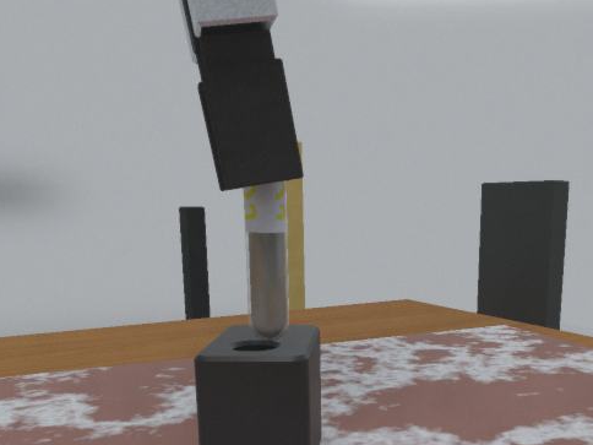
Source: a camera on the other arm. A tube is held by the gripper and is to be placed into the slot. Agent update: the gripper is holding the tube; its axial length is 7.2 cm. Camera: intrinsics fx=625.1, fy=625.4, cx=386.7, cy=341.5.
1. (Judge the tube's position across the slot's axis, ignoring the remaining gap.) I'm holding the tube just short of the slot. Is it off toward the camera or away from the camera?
It's off toward the camera.
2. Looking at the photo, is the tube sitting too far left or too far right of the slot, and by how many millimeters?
Too far right, 5.1 mm
